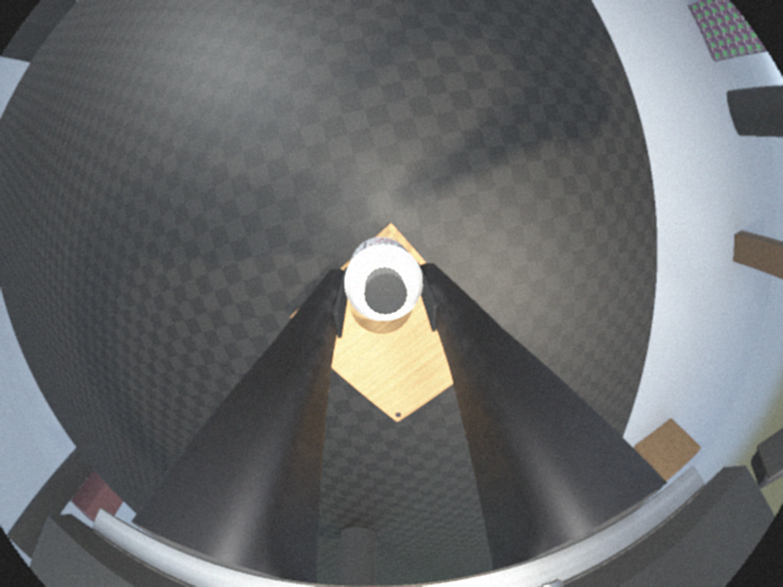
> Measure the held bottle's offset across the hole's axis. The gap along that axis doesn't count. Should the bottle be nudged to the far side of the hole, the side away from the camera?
Yes
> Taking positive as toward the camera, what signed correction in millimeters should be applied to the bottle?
-23.1 mm
